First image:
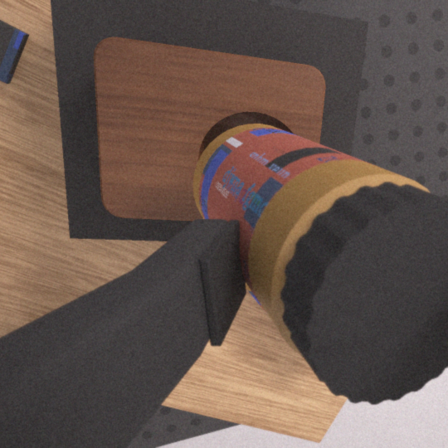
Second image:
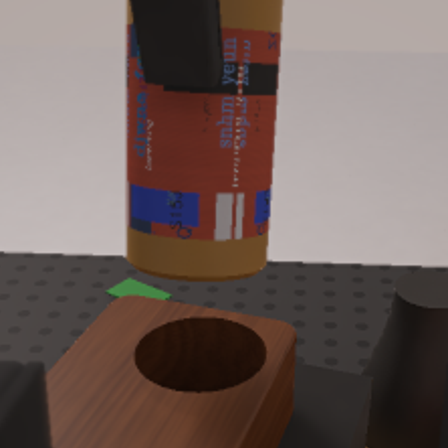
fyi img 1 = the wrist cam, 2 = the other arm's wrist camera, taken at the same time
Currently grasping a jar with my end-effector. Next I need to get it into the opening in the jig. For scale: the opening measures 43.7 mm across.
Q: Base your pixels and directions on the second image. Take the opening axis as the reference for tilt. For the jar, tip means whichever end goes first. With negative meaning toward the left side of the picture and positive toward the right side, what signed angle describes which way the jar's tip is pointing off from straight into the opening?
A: -4°
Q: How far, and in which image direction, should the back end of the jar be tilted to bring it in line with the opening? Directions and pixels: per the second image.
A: 4° to the left
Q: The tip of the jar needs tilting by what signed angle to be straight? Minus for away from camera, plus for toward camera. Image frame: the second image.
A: -15°
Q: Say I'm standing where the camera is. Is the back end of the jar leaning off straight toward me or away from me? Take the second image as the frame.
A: Away
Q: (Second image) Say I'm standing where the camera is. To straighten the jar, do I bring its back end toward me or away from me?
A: Toward
